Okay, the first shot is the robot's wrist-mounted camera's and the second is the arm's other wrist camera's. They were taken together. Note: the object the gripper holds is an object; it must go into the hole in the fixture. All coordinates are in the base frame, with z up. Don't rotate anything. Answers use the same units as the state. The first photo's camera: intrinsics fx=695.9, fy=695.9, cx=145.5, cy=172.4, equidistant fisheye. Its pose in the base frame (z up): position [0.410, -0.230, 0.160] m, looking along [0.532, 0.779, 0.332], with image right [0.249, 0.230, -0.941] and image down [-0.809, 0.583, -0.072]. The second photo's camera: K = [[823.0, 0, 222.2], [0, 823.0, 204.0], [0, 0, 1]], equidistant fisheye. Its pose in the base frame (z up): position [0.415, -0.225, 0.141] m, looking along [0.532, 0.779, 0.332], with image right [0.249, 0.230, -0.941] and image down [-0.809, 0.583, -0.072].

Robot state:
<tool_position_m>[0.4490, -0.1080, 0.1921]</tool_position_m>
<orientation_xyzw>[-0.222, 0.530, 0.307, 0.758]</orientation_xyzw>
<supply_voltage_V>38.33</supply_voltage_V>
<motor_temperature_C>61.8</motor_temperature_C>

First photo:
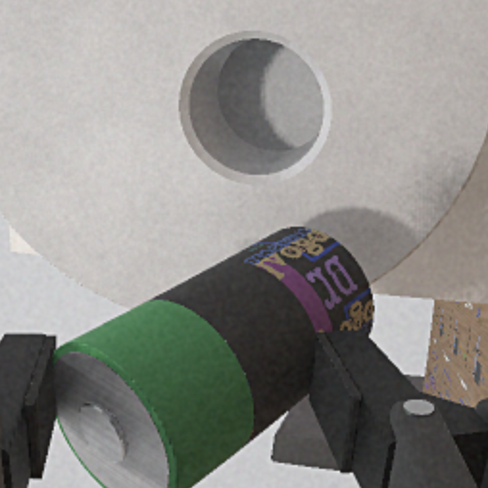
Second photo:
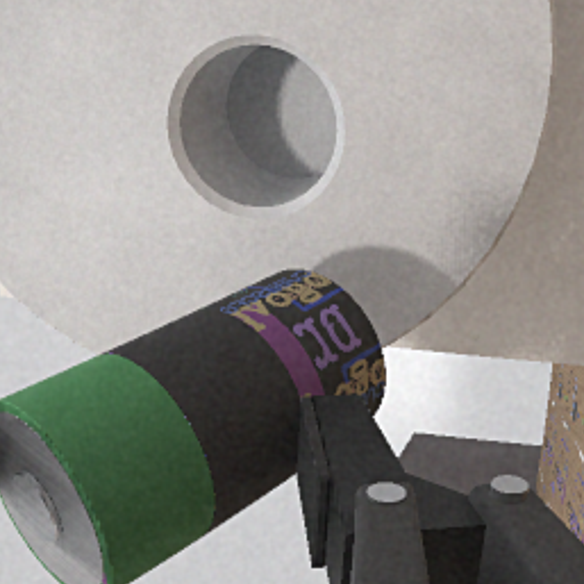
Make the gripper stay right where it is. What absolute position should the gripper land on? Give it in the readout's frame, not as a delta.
[0.4490, -0.1080, 0.1921]
